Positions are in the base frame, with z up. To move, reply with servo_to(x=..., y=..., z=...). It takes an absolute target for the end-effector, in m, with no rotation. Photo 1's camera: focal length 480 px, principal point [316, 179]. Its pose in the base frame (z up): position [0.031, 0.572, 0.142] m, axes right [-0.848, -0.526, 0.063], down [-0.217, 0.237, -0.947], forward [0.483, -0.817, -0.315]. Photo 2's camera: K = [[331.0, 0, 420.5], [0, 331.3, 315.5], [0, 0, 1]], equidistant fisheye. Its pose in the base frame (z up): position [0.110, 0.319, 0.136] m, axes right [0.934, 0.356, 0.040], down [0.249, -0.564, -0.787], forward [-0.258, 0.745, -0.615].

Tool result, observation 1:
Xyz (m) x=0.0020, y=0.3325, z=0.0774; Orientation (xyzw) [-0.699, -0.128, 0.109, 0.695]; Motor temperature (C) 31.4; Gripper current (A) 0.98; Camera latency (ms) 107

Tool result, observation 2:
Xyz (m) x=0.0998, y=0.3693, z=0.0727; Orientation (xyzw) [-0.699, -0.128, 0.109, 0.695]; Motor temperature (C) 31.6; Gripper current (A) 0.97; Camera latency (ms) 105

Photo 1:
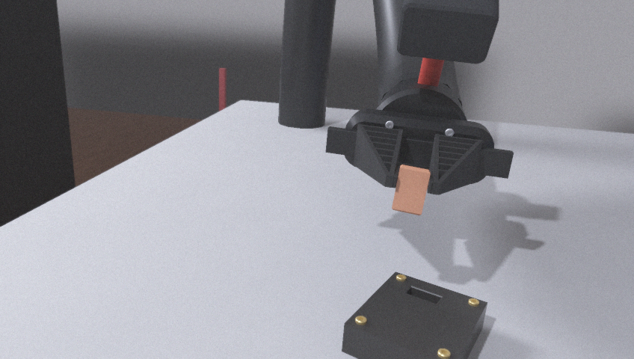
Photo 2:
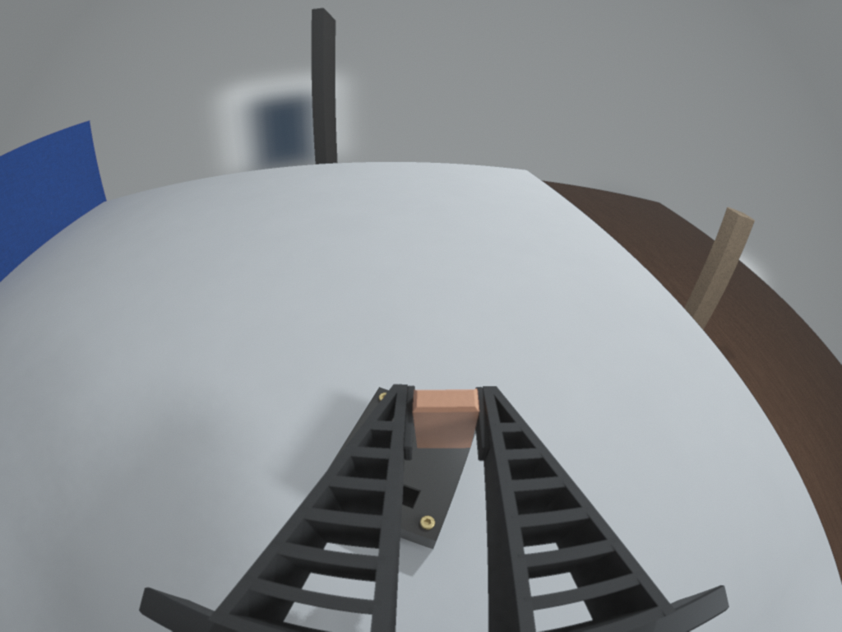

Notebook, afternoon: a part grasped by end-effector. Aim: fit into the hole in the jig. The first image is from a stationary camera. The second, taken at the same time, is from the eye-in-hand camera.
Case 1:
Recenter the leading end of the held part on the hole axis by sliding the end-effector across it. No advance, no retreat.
servo_to(x=0.0866, y=0.3654, z=0.0727)
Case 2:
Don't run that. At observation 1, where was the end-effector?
x=0.0020, y=0.3325, z=0.0774
